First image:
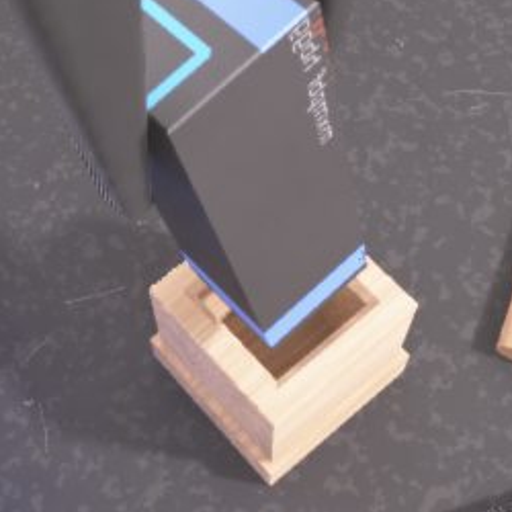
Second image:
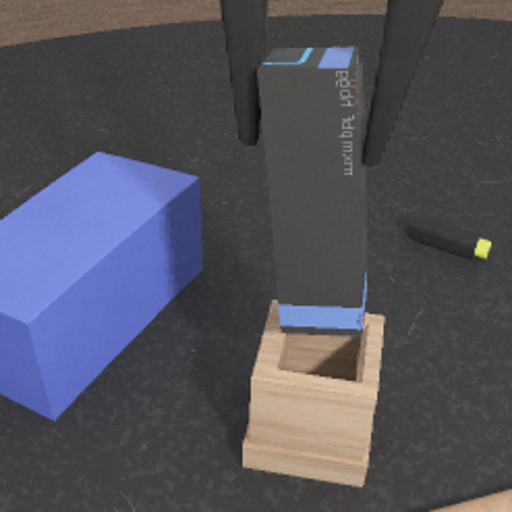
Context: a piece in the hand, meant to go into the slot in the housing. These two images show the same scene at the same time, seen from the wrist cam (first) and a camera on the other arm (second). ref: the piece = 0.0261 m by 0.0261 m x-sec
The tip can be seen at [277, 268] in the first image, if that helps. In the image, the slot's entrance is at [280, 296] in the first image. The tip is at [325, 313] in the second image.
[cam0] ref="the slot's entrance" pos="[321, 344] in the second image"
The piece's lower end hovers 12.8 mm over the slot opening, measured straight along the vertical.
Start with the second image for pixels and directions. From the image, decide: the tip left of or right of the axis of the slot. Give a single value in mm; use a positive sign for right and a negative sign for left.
0.0

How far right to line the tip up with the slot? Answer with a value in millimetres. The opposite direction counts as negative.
0.0

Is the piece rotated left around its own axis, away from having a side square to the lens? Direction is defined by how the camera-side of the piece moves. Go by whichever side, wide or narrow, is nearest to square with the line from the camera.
yes

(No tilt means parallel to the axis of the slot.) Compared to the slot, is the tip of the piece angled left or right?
Right.

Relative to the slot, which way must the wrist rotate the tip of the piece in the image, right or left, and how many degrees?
Left, 7 degrees

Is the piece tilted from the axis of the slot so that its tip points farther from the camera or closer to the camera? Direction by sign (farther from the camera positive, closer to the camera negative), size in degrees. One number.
-7

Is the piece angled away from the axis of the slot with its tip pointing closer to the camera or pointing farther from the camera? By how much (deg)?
closer, 7°
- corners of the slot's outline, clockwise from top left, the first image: [195, 291], [284, 219], [368, 301], [276, 378]
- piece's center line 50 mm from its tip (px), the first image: [231, 148]
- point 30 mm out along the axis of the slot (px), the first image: [284, 237]
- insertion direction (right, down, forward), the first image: [0.10, 0.41, 0.91]
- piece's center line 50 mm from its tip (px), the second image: [319, 173]
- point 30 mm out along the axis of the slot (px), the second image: [329, 275]
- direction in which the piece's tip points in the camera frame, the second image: [0.12, 0.75, 0.65]
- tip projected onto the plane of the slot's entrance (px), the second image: [322, 341]
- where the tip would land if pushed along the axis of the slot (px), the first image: [276, 292]

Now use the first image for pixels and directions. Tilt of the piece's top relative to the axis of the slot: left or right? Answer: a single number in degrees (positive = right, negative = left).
-10

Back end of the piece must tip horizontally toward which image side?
Right
